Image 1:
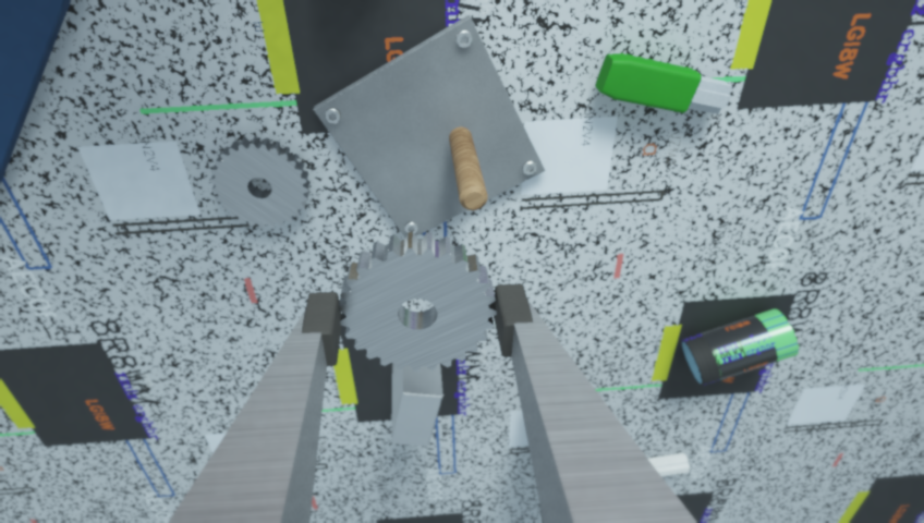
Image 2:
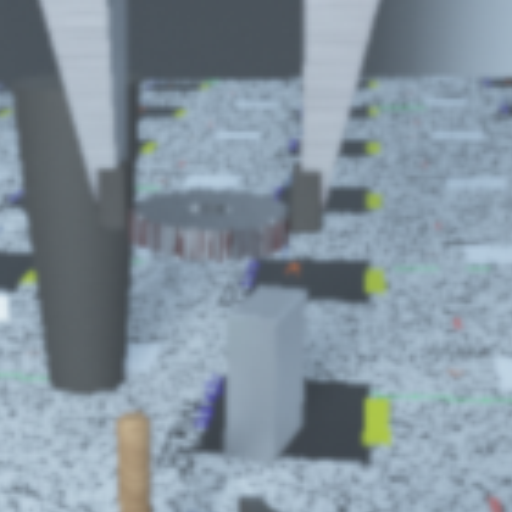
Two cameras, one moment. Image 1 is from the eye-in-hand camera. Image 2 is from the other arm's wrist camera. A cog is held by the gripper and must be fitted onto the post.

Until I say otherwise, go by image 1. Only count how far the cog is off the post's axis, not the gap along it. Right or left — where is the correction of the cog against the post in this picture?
Right
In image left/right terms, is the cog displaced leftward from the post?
Yes
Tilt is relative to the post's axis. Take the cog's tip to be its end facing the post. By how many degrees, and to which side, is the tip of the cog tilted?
2° to the right
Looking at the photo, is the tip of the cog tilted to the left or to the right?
To the right.
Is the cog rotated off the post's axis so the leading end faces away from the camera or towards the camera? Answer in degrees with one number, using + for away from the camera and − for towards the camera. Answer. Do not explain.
2
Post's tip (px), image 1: (474, 200)
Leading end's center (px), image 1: (418, 296)
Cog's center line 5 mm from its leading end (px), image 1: (417, 308)
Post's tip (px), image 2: (133, 415)
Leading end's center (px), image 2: (209, 238)
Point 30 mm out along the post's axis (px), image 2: (131, 309)
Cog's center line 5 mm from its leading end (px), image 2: (209, 218)
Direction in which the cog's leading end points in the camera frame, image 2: [0.01, 0.92, 0.40]
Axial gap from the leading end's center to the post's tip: 49 mm
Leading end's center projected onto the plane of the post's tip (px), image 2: (208, 420)
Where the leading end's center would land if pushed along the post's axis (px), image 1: (414, 203)
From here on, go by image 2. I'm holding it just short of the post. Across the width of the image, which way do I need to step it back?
To the left.
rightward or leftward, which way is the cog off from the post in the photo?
rightward
